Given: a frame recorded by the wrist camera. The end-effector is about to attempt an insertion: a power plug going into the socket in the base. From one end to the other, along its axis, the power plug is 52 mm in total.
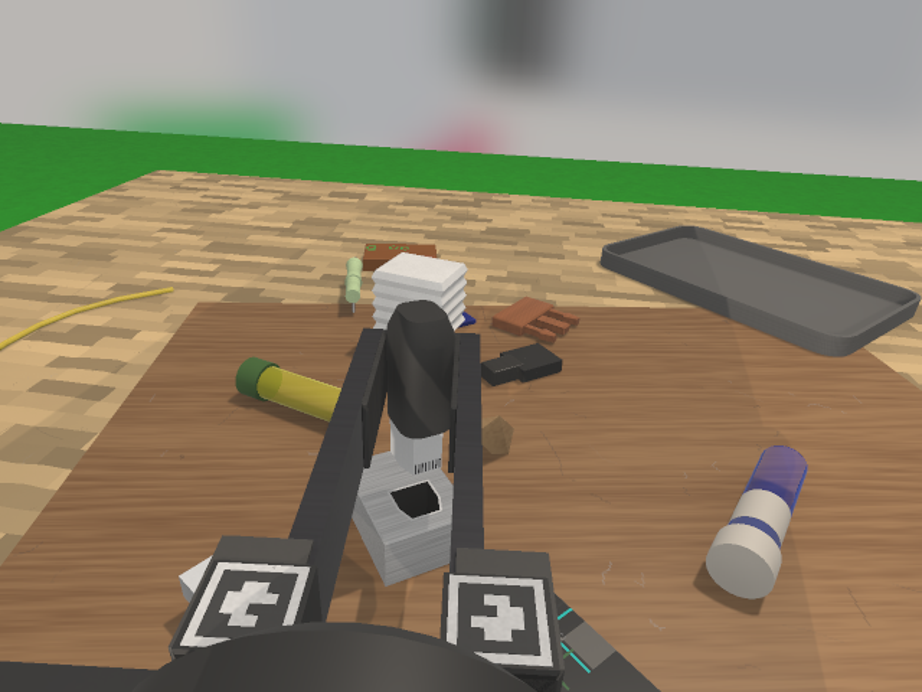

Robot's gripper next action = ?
It's lined up and straight, so push it straight in.
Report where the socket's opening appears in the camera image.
[417, 500]
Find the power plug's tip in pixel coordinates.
[418, 458]
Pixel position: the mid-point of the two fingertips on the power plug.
[421, 359]
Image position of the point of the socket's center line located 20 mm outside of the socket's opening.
[418, 452]
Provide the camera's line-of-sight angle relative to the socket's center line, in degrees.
48 degrees
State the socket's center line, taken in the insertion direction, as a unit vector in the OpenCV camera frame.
[-0.04, 0.88, 0.47]
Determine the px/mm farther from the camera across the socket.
2.1
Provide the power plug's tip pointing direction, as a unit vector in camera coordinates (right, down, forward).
[-0.04, 0.88, 0.46]
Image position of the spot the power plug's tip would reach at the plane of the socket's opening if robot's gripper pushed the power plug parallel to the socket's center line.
[417, 500]
